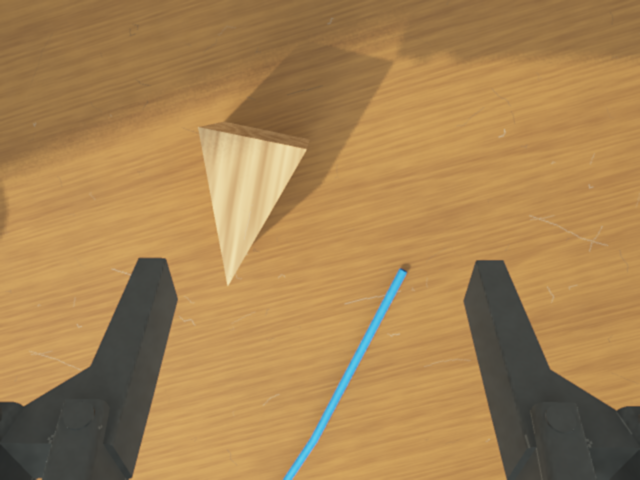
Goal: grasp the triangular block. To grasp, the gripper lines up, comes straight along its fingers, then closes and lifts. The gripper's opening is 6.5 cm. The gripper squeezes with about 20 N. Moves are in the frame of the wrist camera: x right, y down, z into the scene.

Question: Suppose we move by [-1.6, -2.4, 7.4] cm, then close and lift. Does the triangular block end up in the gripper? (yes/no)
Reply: yes
